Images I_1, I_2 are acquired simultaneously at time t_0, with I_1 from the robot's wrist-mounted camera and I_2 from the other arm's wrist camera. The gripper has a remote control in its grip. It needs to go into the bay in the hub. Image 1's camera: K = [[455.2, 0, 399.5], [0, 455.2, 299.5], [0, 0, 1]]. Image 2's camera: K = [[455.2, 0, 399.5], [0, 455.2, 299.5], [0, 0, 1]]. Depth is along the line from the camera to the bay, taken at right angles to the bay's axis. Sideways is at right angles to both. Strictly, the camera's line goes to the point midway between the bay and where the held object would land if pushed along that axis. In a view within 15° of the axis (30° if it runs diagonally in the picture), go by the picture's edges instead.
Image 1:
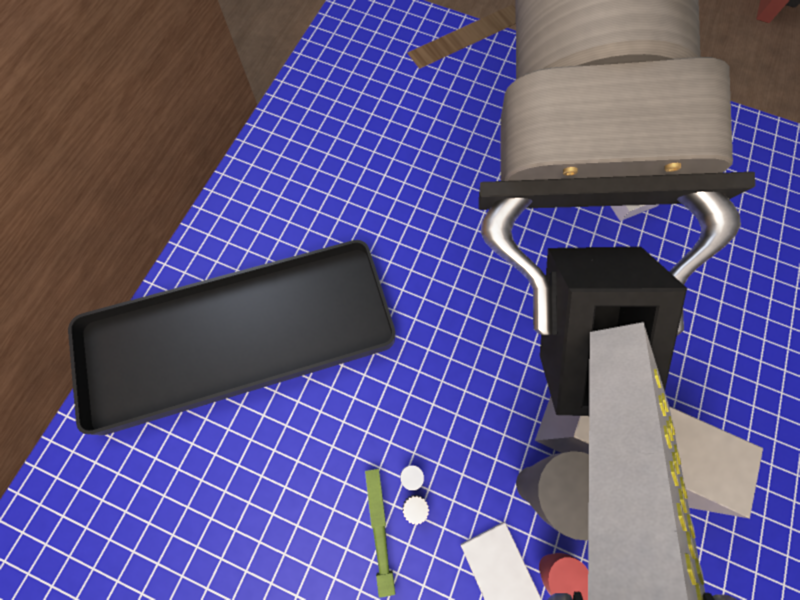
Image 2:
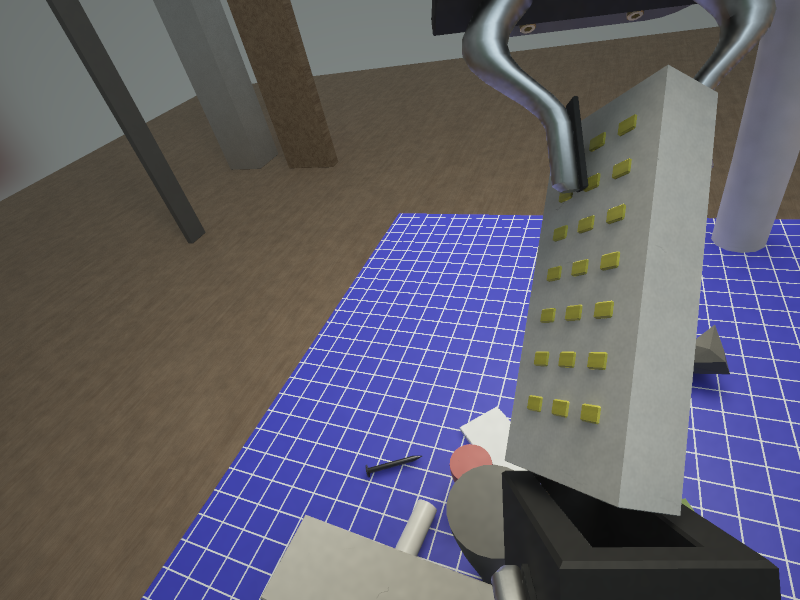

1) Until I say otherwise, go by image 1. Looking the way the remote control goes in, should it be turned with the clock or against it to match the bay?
With it
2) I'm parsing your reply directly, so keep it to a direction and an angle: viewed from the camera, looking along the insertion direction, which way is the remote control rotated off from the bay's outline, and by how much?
counterclockwise 22°
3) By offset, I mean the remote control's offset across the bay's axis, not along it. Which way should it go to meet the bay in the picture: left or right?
Left
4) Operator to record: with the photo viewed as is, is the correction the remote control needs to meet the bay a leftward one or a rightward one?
Leftward
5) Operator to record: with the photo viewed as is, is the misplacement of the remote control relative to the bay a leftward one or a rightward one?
Rightward
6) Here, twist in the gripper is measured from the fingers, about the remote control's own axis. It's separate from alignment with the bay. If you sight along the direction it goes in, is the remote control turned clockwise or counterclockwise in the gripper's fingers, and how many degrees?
Counterclockwise, 24 degrees
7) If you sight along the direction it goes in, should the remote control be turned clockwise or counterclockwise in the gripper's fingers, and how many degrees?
Clockwise, 24 degrees
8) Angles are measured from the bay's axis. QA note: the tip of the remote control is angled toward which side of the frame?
Right
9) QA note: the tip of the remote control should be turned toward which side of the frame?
Left
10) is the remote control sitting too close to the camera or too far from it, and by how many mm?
too far from the camera, 4 mm
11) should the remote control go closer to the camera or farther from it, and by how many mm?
closer to the camera, 4 mm
